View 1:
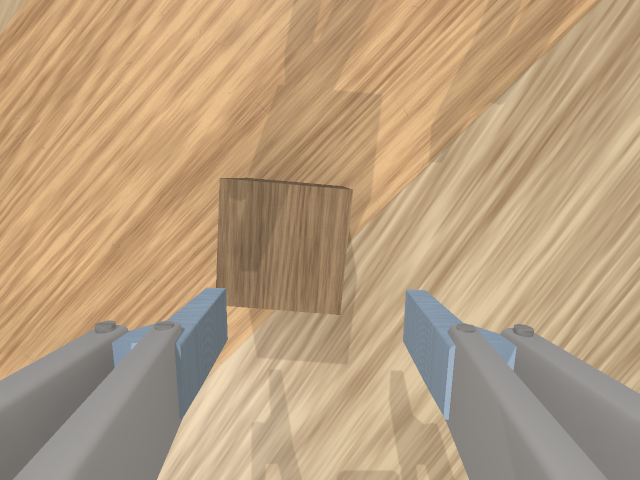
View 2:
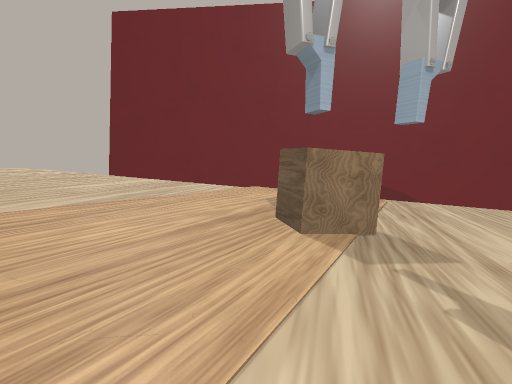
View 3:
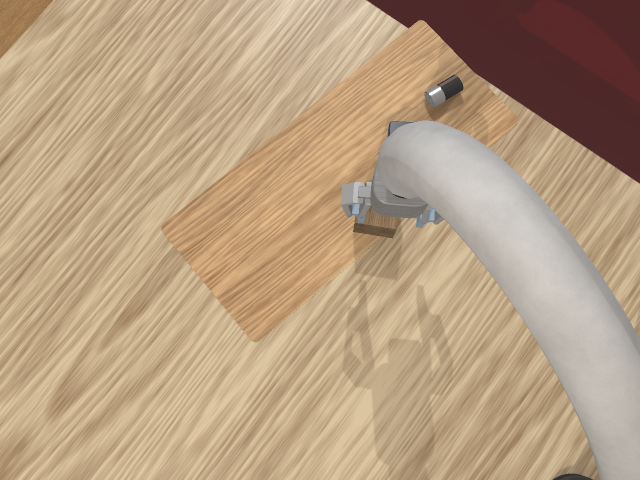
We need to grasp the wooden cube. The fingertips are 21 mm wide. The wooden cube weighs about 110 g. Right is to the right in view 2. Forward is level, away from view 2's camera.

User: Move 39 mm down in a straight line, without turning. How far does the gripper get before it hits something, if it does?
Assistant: About 24 mm
